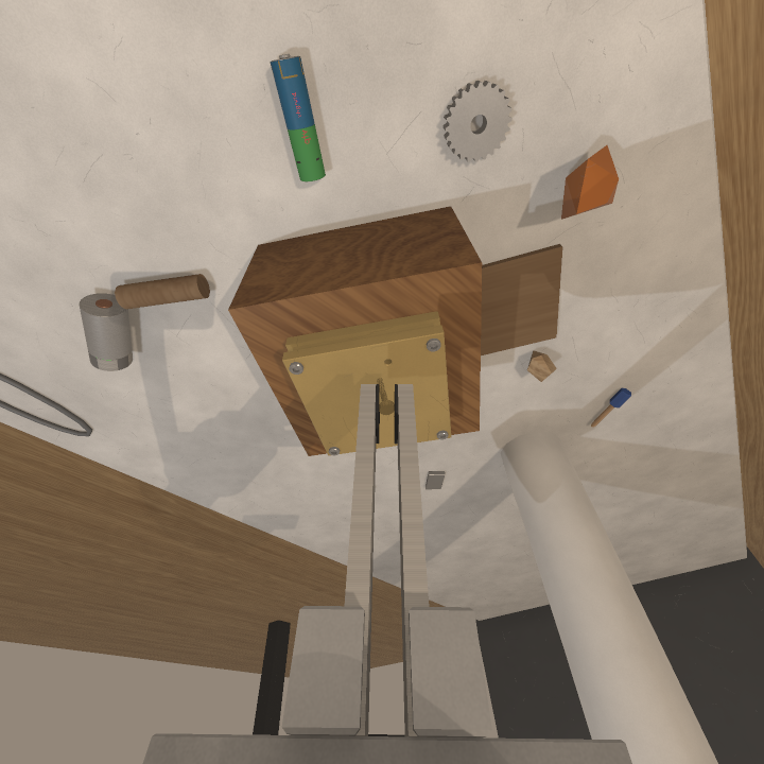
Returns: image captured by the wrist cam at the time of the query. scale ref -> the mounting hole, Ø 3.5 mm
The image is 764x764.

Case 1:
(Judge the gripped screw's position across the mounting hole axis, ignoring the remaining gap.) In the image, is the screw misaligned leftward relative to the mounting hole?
Yes

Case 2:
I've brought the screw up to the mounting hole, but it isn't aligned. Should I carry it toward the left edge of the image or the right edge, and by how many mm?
The right edge, 5.1 mm

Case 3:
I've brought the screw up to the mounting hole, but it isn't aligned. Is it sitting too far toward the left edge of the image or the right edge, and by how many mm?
The left edge, 5.1 mm

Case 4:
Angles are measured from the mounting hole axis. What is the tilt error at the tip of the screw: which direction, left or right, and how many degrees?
Left, 8°

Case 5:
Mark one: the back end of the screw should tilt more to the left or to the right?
left

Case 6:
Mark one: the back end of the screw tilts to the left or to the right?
right

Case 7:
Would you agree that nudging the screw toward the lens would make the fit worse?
No
